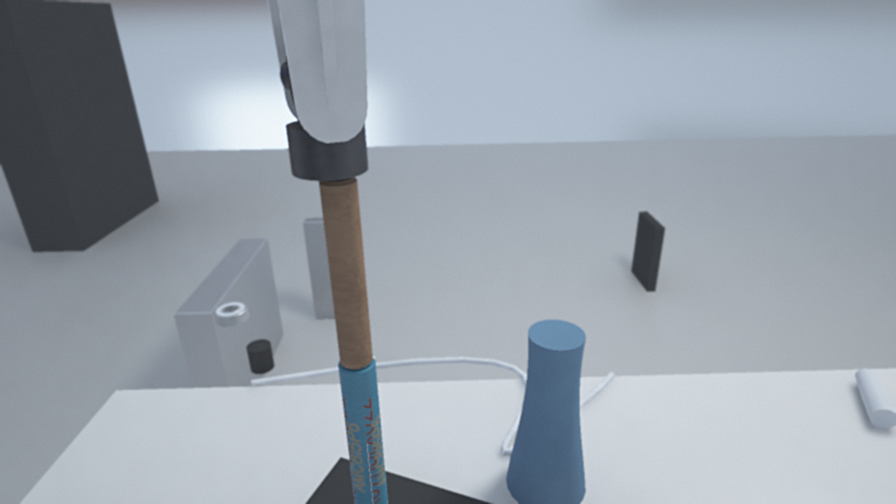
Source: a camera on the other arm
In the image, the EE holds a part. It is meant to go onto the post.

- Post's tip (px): [337, 177]
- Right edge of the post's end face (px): [353, 176]
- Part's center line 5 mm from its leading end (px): [328, 154]
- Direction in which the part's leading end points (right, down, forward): [0.02, 0.92, 0.40]
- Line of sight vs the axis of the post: 75 deg
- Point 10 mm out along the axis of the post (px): [334, 143]
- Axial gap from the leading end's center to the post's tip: 2.1 mm
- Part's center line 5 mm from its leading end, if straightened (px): [328, 154]
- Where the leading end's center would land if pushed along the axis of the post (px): [331, 177]
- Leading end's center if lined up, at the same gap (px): [337, 170]
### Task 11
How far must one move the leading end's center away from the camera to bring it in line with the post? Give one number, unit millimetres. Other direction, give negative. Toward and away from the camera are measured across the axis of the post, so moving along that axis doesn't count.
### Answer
0.2
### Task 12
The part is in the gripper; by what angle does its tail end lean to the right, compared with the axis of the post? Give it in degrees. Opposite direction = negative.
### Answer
0
